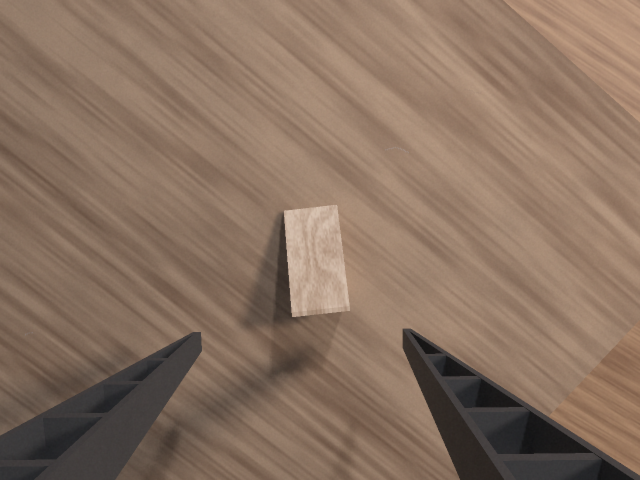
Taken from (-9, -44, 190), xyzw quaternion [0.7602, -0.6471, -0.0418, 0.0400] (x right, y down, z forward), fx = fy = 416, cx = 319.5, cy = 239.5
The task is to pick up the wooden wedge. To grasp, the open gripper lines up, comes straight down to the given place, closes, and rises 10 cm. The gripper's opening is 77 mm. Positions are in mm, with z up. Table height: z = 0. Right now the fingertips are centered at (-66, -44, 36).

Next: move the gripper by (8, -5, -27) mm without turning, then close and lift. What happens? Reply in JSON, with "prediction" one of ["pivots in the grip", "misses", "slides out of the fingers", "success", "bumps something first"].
{"prediction": "success"}

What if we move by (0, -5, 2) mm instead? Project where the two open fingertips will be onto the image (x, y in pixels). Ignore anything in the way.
(212, 345) and (415, 341)

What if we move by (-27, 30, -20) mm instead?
(139, 374) and (314, 371)

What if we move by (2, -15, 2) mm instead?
(239, 345) and (443, 342)

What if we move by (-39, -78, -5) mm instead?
(382, 459) and (572, 456)
